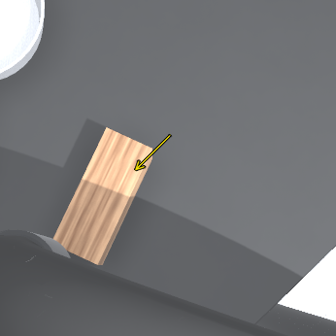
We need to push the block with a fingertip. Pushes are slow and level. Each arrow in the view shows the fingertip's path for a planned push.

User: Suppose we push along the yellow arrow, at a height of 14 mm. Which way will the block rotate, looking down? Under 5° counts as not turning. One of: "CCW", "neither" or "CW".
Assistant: neither
